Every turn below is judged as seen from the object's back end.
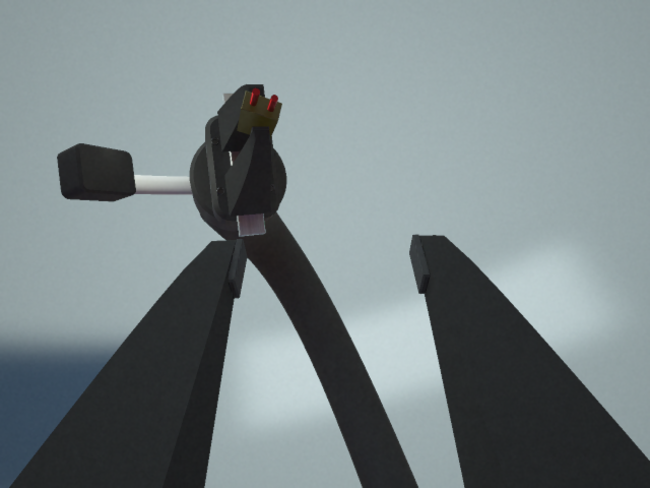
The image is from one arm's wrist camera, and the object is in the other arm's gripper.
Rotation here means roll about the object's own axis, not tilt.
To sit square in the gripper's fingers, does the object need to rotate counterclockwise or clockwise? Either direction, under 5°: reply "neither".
clockwise
